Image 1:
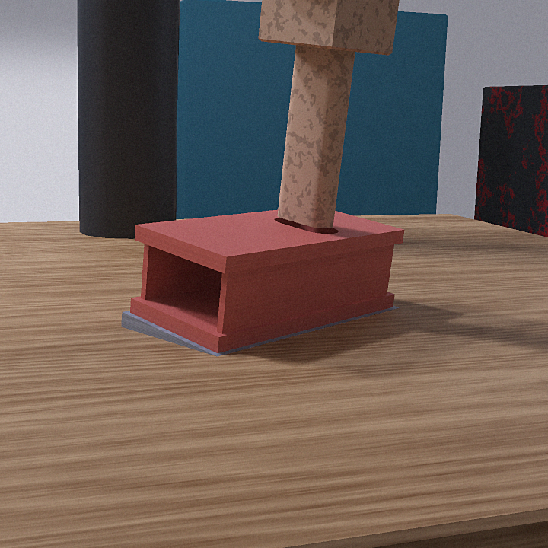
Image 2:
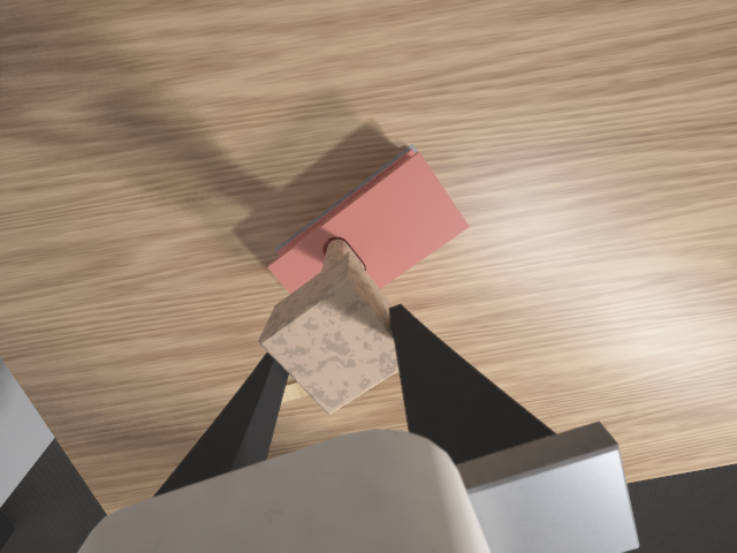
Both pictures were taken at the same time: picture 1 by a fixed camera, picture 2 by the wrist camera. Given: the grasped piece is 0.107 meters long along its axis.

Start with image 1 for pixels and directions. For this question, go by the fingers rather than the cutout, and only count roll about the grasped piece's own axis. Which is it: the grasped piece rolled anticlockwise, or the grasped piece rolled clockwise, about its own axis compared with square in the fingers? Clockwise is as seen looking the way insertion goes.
Anticlockwise
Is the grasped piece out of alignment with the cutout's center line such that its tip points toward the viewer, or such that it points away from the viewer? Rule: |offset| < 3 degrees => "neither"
neither
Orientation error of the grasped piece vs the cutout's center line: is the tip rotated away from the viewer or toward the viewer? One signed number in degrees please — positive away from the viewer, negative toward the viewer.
-0.1
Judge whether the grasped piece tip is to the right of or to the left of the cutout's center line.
Left
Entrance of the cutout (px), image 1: (306, 225)
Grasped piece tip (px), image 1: (304, 220)
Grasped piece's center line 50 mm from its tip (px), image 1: (318, 106)
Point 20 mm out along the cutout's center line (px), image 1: (311, 180)
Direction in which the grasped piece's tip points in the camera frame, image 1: [-0.11, 0.96, 0.26]
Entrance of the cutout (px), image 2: (344, 259)
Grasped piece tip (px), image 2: (346, 259)
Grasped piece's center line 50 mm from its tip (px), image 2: (343, 291)
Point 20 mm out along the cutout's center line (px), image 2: (343, 270)
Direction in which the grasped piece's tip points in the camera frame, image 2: [-0.02, -0.35, 0.94]
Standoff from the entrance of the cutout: 2.1 mm
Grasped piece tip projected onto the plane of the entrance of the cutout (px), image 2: (346, 258)
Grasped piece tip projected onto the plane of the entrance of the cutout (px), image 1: (304, 225)
